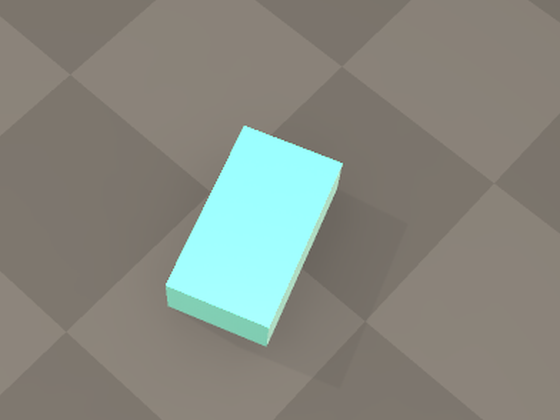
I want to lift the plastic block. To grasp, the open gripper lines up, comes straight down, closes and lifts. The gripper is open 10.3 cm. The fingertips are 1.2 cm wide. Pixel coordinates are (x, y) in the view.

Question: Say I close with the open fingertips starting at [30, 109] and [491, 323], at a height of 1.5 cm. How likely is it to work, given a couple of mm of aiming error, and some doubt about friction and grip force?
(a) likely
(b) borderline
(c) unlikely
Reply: c
